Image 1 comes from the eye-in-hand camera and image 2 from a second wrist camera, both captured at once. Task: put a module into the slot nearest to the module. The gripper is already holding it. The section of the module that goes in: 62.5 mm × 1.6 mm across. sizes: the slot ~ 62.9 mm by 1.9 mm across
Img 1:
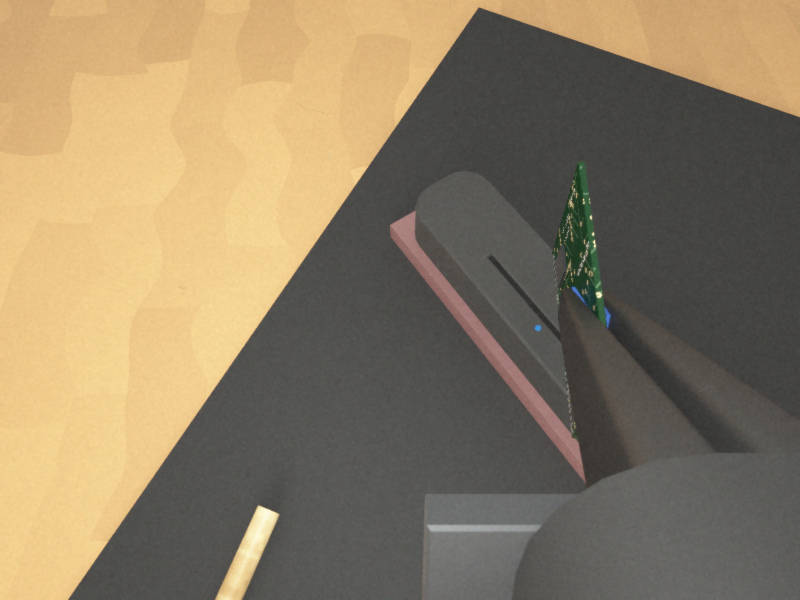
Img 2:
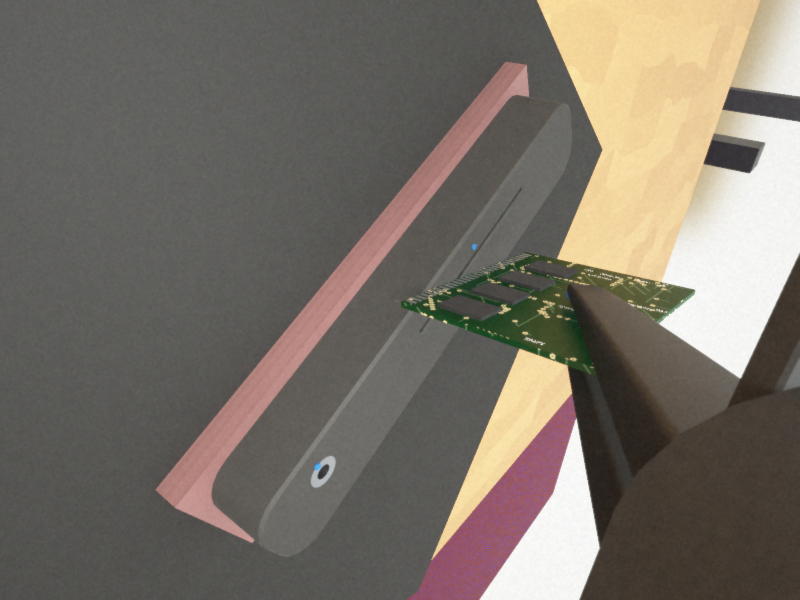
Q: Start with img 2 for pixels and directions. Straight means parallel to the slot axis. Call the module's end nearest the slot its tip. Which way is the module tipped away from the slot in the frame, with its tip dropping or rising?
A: dropping
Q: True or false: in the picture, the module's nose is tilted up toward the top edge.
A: False
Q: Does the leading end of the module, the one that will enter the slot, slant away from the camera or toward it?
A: away
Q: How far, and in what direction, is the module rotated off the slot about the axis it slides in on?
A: 34 degrees clockwise
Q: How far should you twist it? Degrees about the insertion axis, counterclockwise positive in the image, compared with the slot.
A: +34
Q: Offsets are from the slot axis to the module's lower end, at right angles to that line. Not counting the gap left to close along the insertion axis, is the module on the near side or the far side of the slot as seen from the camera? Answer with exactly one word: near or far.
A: near
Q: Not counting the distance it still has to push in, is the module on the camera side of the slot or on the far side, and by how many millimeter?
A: On the camera side, 6.1 mm.
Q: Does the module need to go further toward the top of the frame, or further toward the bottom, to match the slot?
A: Further toward the top
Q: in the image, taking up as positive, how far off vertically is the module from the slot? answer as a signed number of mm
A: -6.5 mm
